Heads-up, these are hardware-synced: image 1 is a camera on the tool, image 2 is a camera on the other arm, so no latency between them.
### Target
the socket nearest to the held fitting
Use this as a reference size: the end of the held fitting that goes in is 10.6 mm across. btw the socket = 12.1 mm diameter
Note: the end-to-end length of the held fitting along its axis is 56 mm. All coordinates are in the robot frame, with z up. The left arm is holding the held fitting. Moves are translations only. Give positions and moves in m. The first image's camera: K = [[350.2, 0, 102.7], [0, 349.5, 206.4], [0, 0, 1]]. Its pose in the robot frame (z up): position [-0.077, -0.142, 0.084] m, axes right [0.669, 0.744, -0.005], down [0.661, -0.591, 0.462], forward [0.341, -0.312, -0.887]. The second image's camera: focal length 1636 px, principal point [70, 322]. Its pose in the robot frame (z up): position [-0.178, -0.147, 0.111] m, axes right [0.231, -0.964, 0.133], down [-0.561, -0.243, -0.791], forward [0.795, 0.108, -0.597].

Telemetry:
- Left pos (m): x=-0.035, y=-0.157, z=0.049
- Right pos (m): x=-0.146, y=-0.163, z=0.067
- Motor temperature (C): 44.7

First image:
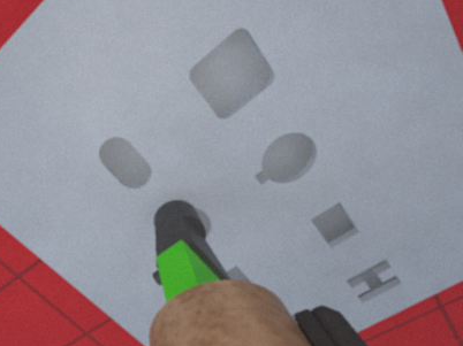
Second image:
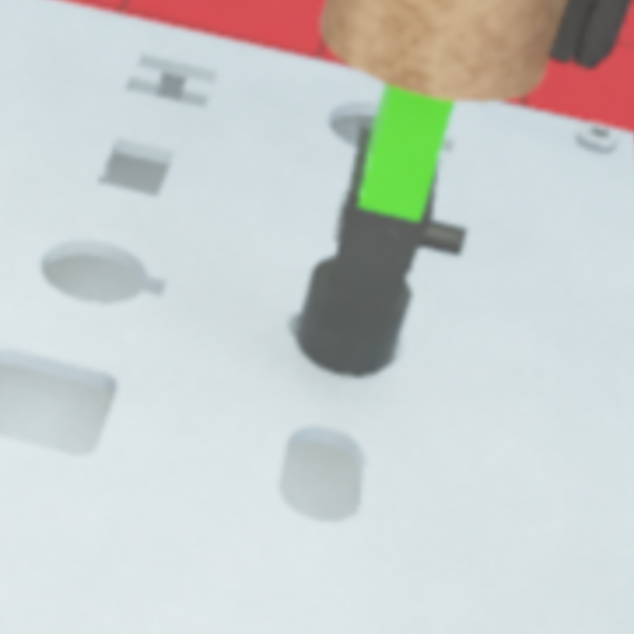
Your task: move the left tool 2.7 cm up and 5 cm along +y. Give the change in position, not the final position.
x=0.000, y=0.050, z=0.027

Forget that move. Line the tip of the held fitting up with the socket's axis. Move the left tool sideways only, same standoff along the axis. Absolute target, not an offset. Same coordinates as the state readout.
x=-0.029, y=-0.157, z=0.049
